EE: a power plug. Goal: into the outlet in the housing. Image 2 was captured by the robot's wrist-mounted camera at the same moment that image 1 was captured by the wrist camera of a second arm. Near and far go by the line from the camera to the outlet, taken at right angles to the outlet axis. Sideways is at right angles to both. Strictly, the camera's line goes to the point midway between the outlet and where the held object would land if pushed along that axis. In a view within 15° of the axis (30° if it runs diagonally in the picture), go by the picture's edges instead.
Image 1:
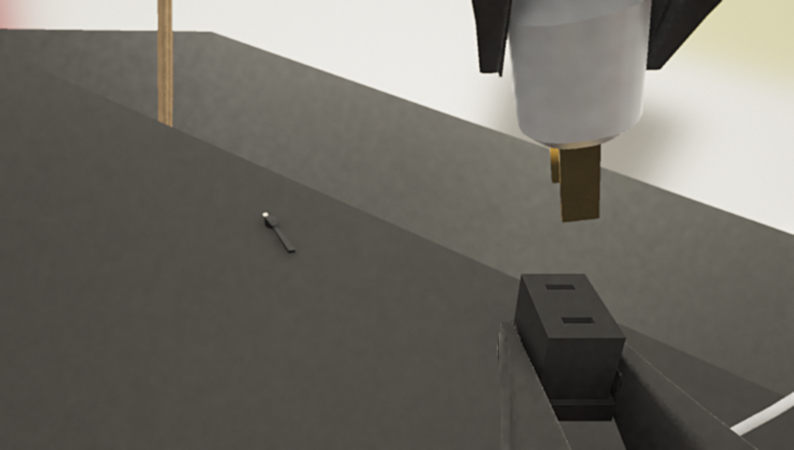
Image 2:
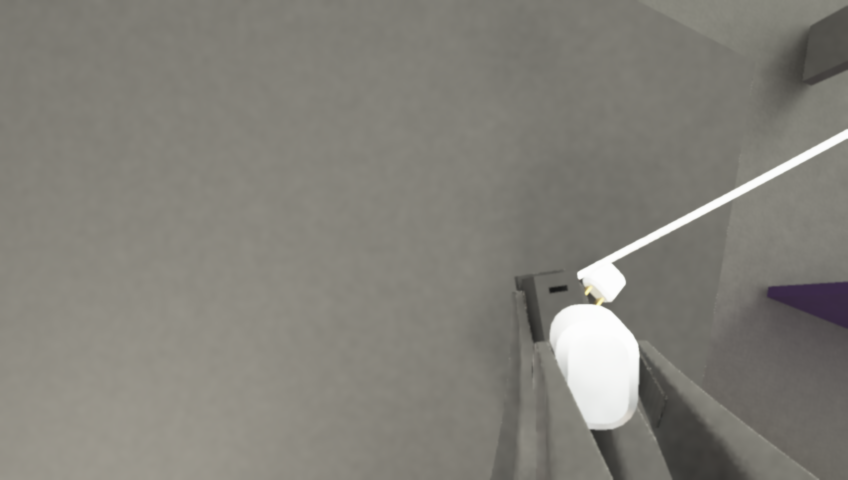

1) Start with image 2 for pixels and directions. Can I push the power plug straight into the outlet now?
Not yet. Tilt the power plug's tail end 13 degrees toward the top of the picture and 12 degrees further from the camera, pivoting on its tip. Turn it 8 degrees anticlockwise, as seen from its tail end. Shift the power plug 8 mm toward the top of the picture and 5 mm further from the camera. Then guide it straight in.
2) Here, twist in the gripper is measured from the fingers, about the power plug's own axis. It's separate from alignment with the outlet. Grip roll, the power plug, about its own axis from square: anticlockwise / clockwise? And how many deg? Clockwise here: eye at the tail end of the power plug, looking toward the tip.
0 degrees
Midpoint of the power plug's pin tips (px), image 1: (573, 198)
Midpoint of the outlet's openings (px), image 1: (568, 302)
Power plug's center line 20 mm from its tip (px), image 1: (572, 102)
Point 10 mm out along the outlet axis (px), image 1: (576, 266)
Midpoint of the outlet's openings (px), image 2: (561, 306)
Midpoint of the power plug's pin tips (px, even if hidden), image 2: (576, 333)
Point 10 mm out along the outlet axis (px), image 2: (570, 306)
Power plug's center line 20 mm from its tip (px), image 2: (585, 353)
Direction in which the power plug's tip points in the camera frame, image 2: [0.18, -0.08, 0.98]
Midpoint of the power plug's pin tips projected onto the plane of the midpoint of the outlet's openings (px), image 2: (547, 328)
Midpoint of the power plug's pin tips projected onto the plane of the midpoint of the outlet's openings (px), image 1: (549, 322)
